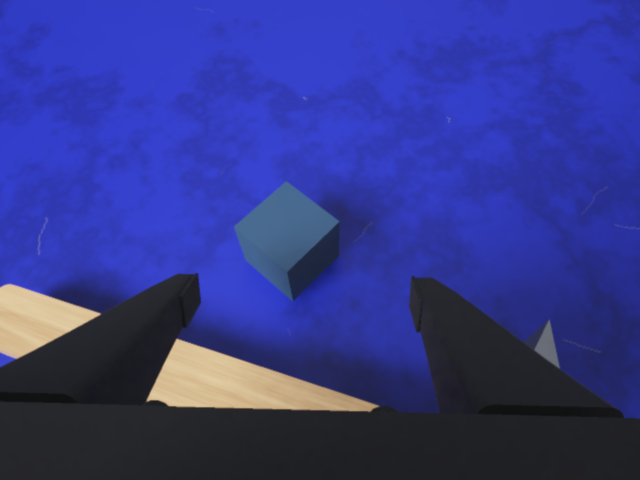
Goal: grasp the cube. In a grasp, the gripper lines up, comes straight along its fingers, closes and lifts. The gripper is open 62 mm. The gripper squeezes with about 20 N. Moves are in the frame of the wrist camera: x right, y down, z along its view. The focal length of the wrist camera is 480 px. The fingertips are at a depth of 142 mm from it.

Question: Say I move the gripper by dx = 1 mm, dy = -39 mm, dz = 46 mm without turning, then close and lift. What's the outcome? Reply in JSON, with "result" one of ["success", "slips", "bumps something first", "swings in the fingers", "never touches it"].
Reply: {"result": "slips"}

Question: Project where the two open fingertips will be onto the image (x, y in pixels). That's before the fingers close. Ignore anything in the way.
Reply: [232, 176] and [390, 177]

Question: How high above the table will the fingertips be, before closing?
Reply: 30 mm
